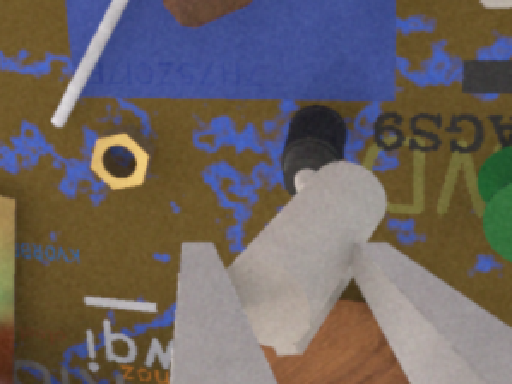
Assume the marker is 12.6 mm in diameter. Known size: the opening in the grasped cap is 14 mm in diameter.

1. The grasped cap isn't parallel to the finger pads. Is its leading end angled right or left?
right

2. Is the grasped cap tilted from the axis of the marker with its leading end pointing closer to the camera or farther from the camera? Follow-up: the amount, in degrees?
closer, 1°

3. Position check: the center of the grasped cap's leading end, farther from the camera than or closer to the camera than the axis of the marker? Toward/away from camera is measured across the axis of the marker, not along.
closer

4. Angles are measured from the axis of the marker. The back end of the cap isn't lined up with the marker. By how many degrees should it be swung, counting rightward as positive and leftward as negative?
+14°
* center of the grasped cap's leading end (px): (347, 196)
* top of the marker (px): (306, 191)
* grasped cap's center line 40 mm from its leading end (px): (280, 281)
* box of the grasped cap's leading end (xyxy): [310, 161, 386, 231]
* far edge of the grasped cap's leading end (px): (342, 229)
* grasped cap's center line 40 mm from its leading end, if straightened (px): (339, 294)
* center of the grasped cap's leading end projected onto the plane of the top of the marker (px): (349, 175)
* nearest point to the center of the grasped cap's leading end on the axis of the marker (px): (302, 213)
